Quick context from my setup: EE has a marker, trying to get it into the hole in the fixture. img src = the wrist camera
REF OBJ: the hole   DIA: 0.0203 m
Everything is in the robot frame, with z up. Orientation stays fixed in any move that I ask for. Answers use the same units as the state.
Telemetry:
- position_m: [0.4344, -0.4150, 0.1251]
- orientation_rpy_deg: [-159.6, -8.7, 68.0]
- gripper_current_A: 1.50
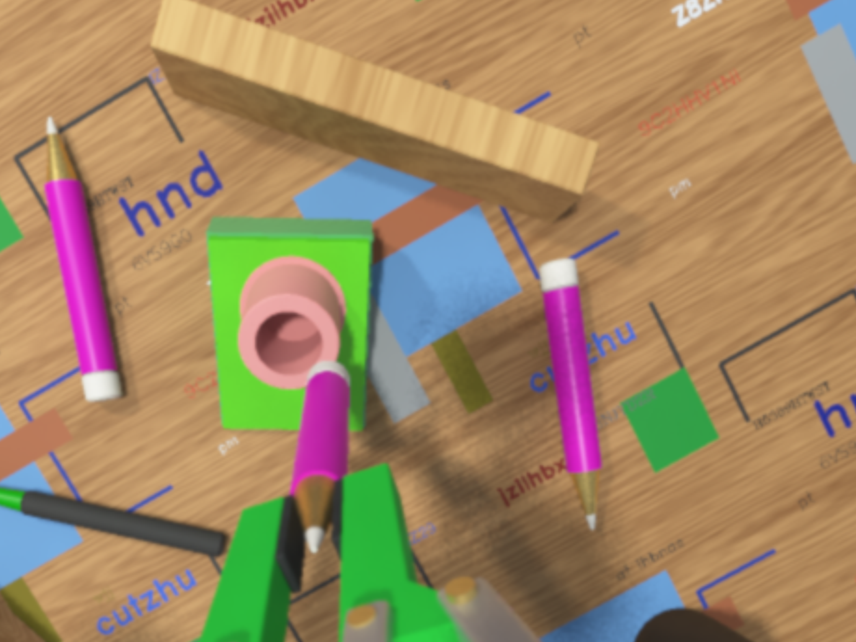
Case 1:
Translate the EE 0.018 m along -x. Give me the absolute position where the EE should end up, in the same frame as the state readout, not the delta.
[0.4164, -0.4150, 0.1251]
